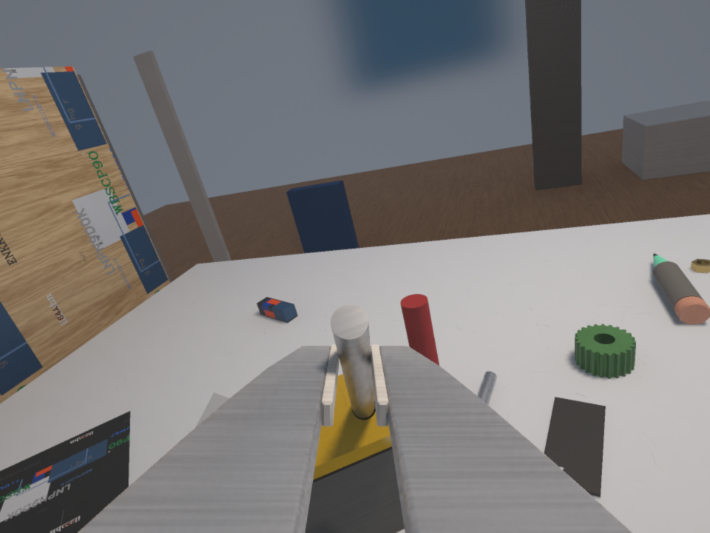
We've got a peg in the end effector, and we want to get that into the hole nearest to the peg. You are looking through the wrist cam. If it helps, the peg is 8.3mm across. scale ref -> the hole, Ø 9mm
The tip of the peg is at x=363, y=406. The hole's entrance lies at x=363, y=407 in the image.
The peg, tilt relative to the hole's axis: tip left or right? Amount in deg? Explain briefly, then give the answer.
Tip at x=363, y=406
50 mm back along its center line: x=355, y=357
If it were straight, that would be at x=366, y=365
The difference has a component of 11.1 px left
At about 3.81 px/mm, that's 11.1 / 3.81 = 2.9 mm
Its rear end leans asin(2.9 / 50) = 3° that way, so its tip points right
=> Right, 3 deg

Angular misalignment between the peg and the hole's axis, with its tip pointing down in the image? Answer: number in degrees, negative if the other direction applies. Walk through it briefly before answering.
Tip at x=363, y=406
50 mm back along its center line: x=355, y=357
If it were straight, that would be at x=366, y=365
The difference has a component of 7.9 px up in the image
At about 3.74 px/mm, that's 7.9 / 3.74 = 2.1 mm
Its rear end leans asin(2.1 / 50) = 2° that way, so its tip points down in the image
=> 2
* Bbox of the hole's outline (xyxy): [351, 394, 376, 420]
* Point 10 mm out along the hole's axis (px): x=364, y=401
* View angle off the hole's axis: 12 deg
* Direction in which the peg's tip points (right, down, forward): [0.06, 0.54, 0.84]

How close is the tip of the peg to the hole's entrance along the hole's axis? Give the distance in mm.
Hard to tell from nearly end-on: roughly 0 to 8 mm. A look from the side would help.
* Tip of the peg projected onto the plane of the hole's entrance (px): x=363, y=406
